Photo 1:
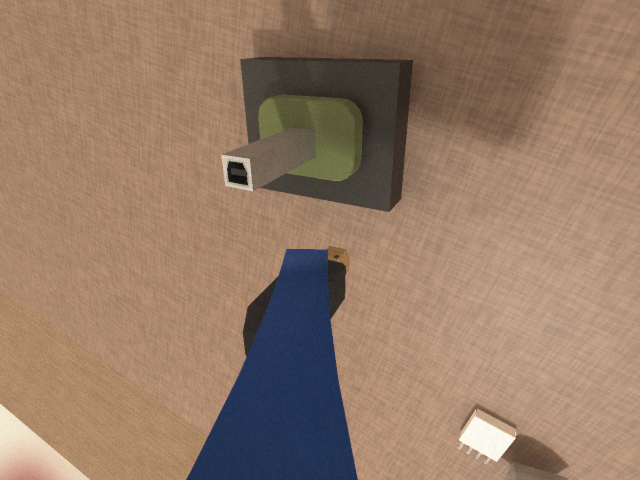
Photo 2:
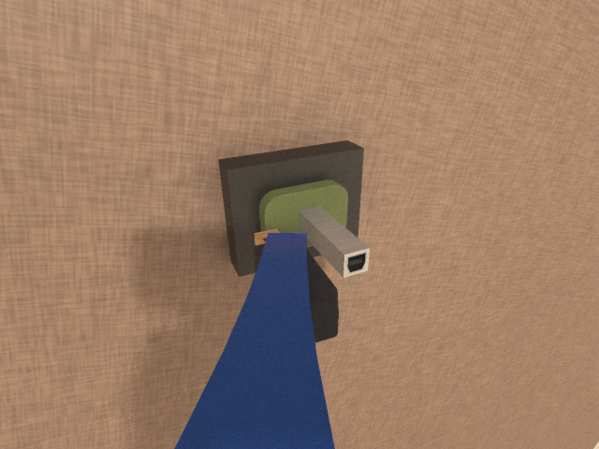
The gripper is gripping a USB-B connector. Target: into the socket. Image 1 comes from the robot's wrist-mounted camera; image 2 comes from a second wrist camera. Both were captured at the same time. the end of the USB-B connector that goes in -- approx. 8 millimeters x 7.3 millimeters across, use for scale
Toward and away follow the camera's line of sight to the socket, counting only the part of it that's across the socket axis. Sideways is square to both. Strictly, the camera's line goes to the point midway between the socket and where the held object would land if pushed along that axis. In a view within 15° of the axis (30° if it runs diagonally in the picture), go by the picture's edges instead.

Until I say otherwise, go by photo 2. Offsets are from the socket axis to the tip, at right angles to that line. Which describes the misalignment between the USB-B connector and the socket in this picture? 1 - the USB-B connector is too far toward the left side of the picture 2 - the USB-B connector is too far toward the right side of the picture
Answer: 1

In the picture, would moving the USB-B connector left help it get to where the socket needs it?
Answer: No

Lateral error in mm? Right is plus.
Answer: -18.9 mm

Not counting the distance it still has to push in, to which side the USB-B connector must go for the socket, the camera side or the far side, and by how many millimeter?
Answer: To the far side, 40.0 mm.

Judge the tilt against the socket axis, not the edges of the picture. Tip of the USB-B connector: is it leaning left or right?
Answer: Right.

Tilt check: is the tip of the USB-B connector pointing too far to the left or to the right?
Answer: right

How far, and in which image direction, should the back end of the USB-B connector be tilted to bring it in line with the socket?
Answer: 3° to the right
